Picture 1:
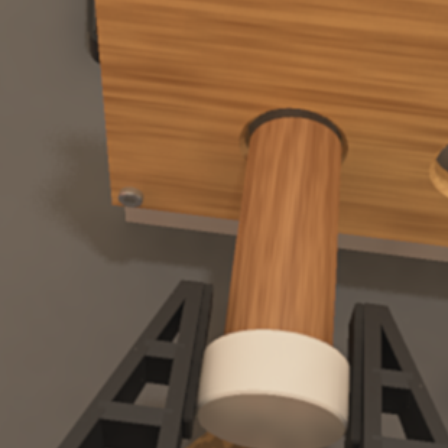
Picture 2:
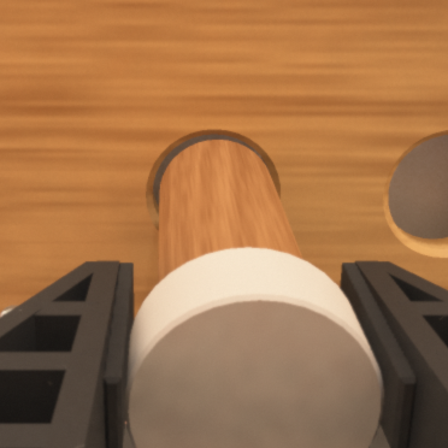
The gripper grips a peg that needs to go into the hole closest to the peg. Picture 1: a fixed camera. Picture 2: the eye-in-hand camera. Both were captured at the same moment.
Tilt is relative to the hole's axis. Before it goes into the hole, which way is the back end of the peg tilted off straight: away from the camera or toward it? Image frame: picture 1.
The back end is tilted 3.0° away from the camera.
